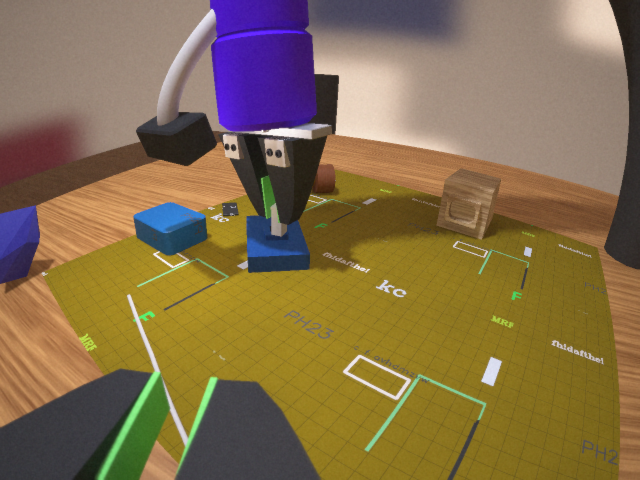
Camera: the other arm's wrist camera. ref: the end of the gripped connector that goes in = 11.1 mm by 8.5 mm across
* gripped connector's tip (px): (279, 232)
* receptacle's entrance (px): (275, 228)
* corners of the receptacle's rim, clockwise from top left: (269, 225), (280, 225), (282, 231), (270, 232)
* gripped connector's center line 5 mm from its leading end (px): (279, 227)
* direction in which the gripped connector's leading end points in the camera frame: [-0.05, 0.89, 0.45]
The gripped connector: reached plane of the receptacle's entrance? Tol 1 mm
yes
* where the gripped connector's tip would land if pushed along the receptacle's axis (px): (279, 233)
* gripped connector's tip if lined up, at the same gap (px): (275, 228)
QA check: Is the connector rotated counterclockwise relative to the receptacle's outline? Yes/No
No
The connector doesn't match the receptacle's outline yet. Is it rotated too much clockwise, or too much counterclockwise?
It's rotated too much clockwise.
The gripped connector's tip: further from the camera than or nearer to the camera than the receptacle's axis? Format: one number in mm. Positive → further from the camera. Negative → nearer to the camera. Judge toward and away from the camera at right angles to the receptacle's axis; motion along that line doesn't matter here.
-7.9
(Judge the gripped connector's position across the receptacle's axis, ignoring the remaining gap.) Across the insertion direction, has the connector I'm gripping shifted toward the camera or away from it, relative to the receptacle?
It has shifted toward the camera.
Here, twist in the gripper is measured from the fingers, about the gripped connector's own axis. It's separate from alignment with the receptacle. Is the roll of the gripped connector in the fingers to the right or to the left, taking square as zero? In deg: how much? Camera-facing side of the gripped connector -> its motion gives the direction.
Unclear from this view: probably between 3° left and 30° right. I'd look again from closer, or from another side.
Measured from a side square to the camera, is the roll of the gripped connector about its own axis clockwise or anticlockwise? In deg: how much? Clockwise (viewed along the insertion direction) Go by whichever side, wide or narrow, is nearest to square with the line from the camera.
Hard to tell from this view: probably between 47° clockwise and 15° clockwise. A closer look or another angle would help.
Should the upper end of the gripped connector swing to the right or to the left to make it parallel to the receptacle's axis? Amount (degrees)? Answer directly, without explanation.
0°
